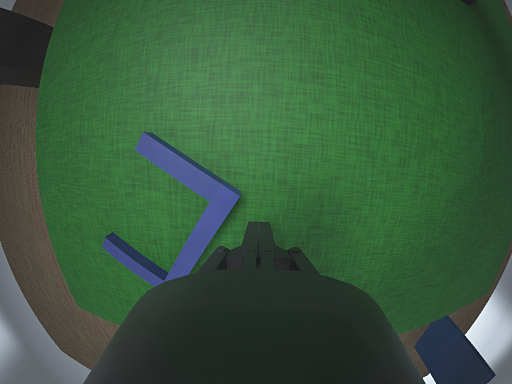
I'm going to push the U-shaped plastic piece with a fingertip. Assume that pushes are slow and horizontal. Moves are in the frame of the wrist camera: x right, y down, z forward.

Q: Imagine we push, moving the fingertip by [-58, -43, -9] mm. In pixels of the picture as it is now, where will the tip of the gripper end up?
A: [181, 174]

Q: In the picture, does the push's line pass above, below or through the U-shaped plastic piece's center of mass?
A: Above it

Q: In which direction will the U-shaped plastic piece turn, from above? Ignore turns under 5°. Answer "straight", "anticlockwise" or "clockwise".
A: anticlockwise
